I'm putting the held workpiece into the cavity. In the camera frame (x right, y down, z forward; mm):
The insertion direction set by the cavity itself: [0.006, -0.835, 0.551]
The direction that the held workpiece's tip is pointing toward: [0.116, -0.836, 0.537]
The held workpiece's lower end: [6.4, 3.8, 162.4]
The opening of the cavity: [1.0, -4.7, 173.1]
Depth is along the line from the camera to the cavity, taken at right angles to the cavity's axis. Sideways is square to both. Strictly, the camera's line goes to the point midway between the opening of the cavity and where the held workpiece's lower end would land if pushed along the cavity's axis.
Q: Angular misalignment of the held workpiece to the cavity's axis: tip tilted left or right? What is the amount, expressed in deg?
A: 6 degrees right

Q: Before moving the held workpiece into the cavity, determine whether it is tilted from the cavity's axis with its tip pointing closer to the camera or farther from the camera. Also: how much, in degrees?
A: 1 degree closer

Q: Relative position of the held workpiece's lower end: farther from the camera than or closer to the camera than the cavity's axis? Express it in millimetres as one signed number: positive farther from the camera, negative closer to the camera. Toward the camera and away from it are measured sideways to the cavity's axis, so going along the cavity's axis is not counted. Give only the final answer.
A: -4.2

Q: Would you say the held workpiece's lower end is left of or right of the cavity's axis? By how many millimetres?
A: 5.6 mm right
